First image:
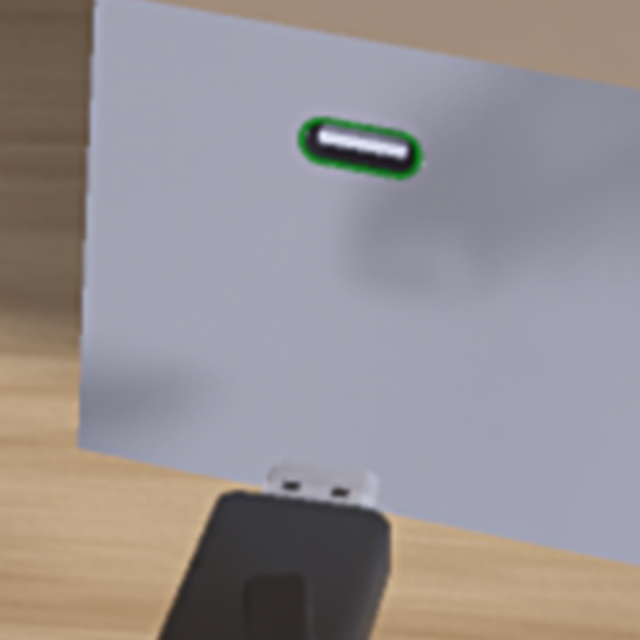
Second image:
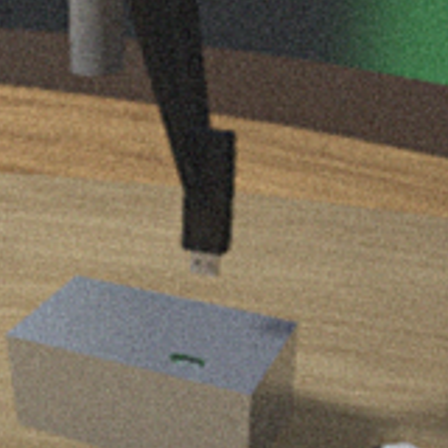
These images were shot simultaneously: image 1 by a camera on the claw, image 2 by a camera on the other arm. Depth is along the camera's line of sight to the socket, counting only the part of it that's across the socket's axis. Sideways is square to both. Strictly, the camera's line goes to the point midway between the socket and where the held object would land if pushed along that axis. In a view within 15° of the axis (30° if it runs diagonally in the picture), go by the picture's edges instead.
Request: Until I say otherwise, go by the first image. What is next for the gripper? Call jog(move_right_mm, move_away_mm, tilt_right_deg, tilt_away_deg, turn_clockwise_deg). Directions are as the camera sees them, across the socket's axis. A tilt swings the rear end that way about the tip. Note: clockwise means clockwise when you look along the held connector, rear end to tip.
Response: jog(-7.6, -17.2, -1, -5, 5)
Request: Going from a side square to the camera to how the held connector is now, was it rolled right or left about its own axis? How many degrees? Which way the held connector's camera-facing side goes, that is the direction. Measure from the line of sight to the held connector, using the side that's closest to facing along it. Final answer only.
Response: 16° left
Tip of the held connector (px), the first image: [325, 476]
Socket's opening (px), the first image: [360, 148]
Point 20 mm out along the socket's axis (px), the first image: [302, 263]
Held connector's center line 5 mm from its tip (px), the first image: [310, 516]
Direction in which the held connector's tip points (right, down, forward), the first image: [0.23, -0.66, 0.71]
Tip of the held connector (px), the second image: [204, 273]
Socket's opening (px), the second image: [186, 360]
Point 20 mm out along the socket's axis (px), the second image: [186, 293]
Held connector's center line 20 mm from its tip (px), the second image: [208, 203]
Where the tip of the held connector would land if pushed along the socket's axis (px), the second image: [204, 325]
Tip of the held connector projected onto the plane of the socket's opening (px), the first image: [368, 370]
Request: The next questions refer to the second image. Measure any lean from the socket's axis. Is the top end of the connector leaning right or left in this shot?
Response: Right.
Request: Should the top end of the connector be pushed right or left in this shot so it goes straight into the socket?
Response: Left.
